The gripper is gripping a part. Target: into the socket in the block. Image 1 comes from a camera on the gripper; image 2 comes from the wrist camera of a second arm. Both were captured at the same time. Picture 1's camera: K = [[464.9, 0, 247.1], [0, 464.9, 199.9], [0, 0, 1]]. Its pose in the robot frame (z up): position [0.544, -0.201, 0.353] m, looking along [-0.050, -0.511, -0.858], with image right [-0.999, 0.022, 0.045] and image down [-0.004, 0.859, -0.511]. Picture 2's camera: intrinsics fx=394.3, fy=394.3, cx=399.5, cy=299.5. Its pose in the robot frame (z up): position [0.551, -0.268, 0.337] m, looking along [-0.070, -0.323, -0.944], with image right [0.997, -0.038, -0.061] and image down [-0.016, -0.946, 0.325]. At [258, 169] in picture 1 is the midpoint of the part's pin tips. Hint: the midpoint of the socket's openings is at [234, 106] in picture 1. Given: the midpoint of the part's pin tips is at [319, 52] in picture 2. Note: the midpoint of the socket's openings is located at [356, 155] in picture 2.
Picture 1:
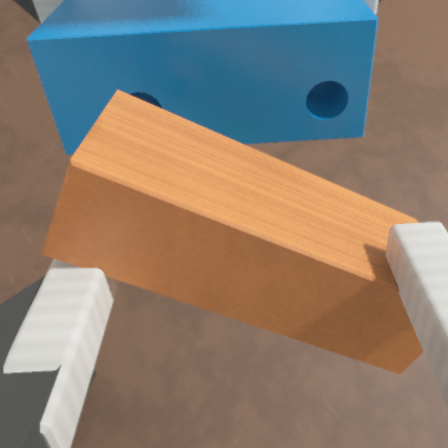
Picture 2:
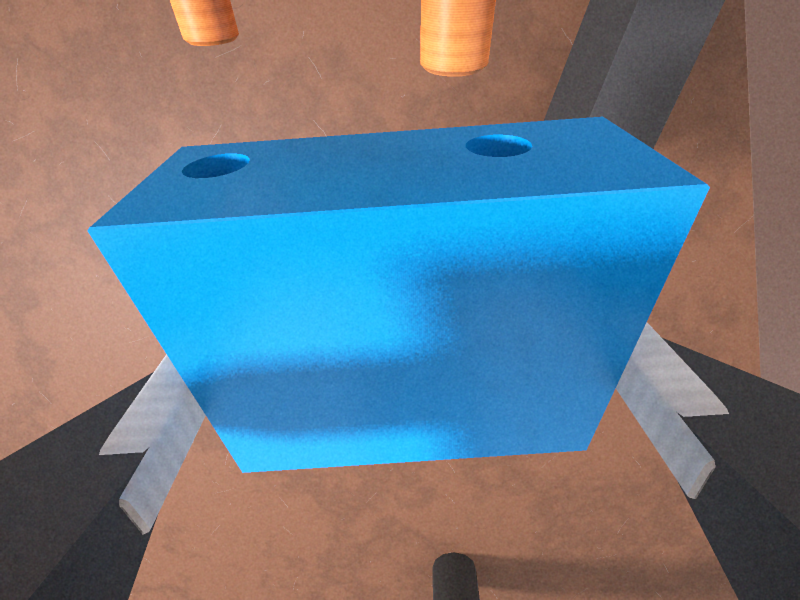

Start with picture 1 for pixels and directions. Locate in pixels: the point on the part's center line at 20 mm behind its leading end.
[260, 230]
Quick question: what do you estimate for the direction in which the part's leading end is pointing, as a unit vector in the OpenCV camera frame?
[0.00, -0.55, 0.84]
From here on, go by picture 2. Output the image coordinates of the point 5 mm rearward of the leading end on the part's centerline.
[312, 6]
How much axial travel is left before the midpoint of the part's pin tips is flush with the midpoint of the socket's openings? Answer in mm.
11.0 mm
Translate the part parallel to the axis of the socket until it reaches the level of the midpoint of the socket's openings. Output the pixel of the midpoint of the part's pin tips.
[332, 137]
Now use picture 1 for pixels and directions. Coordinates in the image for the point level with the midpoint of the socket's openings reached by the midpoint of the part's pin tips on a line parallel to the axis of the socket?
[255, 140]
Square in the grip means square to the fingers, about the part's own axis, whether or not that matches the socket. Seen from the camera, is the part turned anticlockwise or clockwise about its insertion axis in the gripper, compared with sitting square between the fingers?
Clockwise
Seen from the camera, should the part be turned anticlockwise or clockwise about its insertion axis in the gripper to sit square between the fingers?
Anticlockwise
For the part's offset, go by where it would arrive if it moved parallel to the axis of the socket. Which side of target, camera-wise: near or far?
Far.
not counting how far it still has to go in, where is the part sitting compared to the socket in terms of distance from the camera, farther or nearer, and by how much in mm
farther, 8.5 mm
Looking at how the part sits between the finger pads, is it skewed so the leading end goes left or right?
Right
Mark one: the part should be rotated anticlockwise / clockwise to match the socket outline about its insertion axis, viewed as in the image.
anticlockwise
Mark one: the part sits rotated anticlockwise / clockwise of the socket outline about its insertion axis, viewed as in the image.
clockwise
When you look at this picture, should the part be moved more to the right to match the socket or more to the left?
left
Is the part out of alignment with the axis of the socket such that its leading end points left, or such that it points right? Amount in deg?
Right, 2 degrees
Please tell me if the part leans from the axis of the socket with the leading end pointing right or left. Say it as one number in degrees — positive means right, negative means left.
2
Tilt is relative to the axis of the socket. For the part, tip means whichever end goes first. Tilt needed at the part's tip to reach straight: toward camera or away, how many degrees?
Toward, 5°
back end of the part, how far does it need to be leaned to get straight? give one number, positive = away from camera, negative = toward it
+5°
